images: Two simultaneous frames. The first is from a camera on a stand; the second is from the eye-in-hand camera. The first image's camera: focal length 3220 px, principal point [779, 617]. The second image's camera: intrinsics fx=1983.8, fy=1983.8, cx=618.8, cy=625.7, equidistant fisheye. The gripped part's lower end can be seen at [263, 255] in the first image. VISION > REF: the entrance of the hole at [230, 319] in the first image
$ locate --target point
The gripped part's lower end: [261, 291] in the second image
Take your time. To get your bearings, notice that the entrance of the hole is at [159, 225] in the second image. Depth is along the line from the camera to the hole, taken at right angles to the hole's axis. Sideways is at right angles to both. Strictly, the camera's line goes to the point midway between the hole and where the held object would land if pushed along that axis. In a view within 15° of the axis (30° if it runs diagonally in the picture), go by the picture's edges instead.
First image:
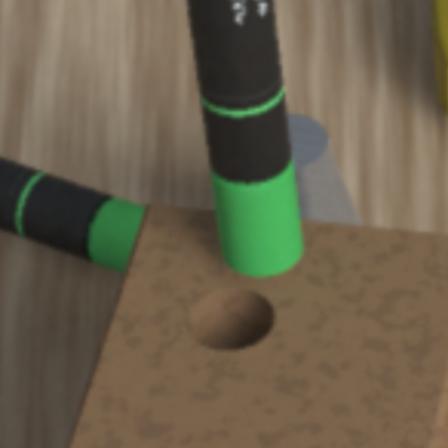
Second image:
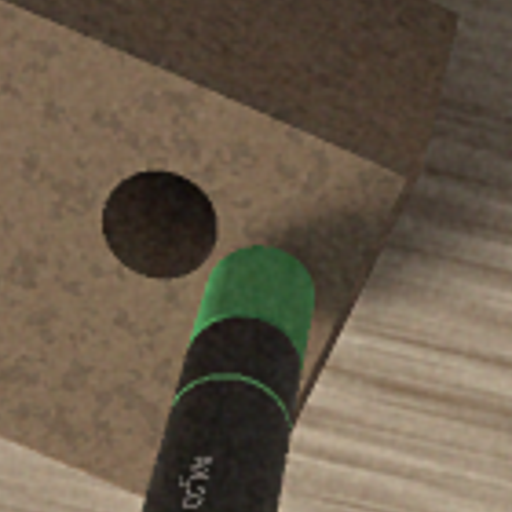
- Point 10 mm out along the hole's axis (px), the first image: [222, 256]
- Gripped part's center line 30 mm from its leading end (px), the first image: [236, 49]
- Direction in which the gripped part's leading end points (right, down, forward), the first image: [-0.02, 0.68, 0.74]
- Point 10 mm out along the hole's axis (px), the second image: [135, 274]
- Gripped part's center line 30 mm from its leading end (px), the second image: [220, 465]
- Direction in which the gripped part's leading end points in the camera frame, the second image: [-0.06, -0.57, 0.82]
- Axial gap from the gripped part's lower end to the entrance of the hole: 0.3 mm
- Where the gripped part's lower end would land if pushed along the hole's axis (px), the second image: [262, 289]
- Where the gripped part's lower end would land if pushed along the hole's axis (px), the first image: [263, 258]
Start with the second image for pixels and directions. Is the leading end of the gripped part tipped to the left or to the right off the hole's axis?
Left
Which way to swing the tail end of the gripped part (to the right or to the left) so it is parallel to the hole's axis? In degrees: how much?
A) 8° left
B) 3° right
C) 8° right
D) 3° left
D
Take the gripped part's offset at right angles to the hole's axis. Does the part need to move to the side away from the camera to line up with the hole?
No
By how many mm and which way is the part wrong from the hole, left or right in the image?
10.4 mm right
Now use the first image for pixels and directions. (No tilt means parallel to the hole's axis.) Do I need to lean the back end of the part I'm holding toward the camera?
Yes.
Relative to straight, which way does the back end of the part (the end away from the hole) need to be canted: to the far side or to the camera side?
Camera side
